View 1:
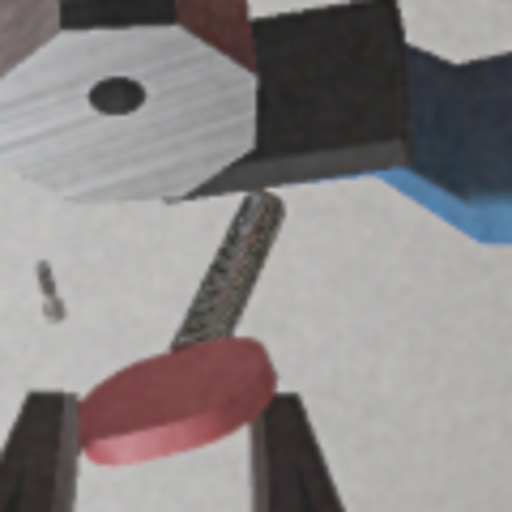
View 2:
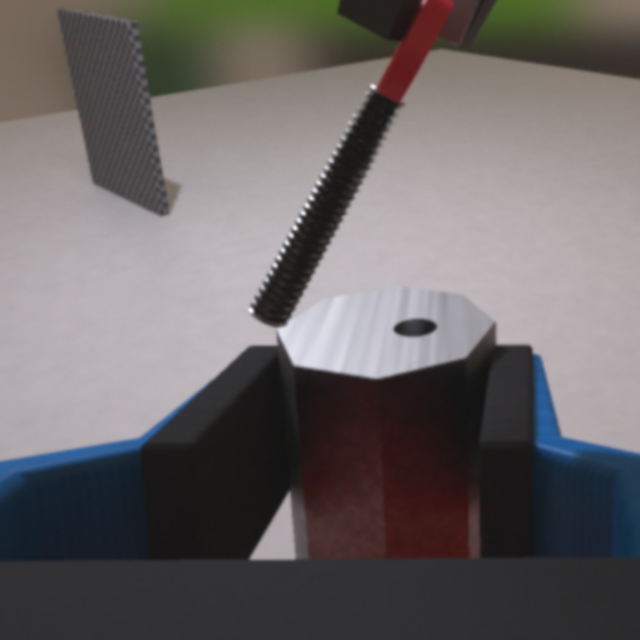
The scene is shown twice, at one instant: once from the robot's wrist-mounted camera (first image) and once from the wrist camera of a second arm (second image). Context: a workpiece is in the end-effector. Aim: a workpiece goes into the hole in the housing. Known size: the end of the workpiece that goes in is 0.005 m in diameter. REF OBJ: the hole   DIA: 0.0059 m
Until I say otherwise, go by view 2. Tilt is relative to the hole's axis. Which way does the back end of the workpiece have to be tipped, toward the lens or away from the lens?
Toward the lens
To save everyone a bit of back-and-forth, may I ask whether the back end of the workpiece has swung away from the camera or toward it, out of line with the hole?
Away
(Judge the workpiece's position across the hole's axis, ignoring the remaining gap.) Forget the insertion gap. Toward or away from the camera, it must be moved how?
Away from the camera
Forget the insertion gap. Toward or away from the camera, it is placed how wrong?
Too much toward the camera
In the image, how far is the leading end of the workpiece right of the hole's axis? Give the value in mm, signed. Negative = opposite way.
-18
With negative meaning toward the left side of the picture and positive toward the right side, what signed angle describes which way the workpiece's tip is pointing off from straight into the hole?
-30°
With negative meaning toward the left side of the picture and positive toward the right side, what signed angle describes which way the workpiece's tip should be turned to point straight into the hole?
+30°
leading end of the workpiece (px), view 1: [263, 209]
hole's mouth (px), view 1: [117, 96]
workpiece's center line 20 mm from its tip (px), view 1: [218, 305]
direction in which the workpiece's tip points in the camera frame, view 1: [0.24, -0.48, 0.85]
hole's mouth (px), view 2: [415, 327]
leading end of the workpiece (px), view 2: [267, 317]
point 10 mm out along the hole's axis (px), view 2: [412, 257]
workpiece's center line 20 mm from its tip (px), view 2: [347, 169]
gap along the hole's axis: 6 mm
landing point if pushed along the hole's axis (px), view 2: [271, 363]
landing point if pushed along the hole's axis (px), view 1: [258, 164]
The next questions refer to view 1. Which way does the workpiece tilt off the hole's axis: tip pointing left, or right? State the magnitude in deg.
17 deg right
